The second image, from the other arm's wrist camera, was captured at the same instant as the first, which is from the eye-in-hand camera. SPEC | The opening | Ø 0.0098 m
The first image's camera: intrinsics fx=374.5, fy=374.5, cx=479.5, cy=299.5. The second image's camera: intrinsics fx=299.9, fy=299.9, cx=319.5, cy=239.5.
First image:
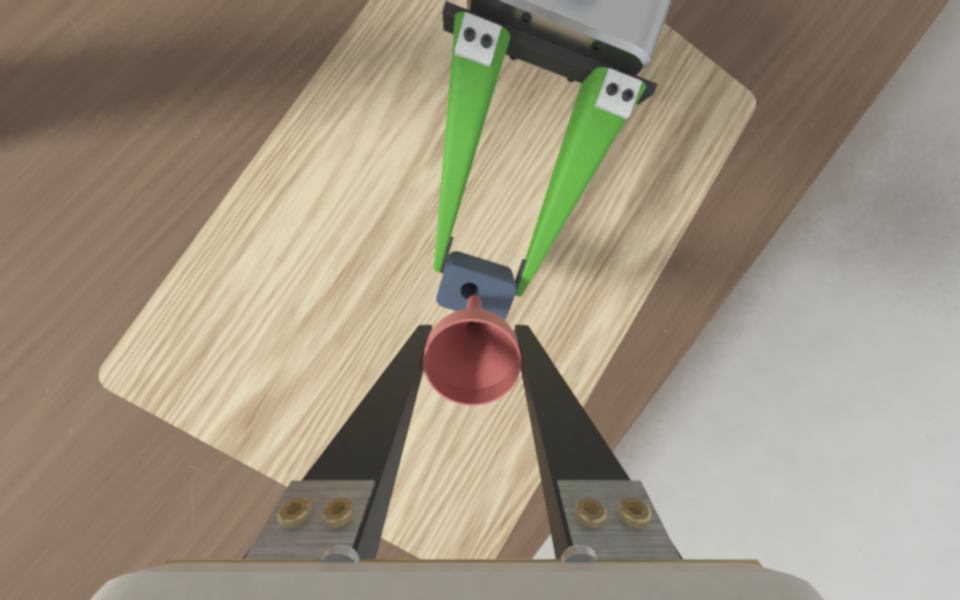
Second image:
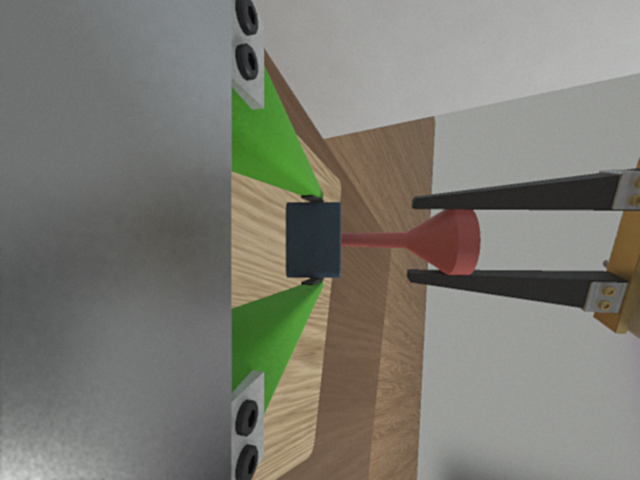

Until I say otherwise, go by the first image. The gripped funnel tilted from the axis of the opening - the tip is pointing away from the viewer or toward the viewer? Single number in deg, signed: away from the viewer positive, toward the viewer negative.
3
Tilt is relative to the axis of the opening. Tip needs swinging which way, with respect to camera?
Toward the camera.
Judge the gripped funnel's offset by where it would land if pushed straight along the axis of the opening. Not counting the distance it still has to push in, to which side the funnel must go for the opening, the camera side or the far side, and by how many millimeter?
To the camera side, 5.6 mm.
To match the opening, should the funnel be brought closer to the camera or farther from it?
Closer
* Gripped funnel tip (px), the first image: x=474, y=301
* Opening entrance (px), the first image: x=469, y=291
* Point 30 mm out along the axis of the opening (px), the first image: x=467, y=315
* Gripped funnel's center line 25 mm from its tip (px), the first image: x=473, y=319
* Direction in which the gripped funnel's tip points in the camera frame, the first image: [0.00, -0.34, 0.94]
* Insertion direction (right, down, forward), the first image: [0.00, -0.38, 0.92]
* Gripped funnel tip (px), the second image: x=341, y=239
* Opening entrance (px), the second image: x=341, y=247
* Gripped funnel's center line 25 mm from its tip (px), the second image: x=387, y=240
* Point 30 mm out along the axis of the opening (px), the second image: x=397, y=247
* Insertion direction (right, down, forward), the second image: [-1.00, 0.00, 0.07]
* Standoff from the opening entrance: 0.03 cm
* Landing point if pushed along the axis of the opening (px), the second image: x=341, y=239
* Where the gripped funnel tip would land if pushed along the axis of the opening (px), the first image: x=474, y=301
